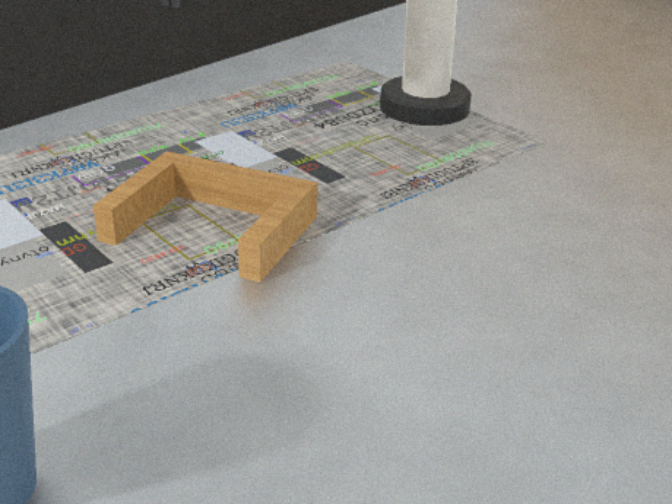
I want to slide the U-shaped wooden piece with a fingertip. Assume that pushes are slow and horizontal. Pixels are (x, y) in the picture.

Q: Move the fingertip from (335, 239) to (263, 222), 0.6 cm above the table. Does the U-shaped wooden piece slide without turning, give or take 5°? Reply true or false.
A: true
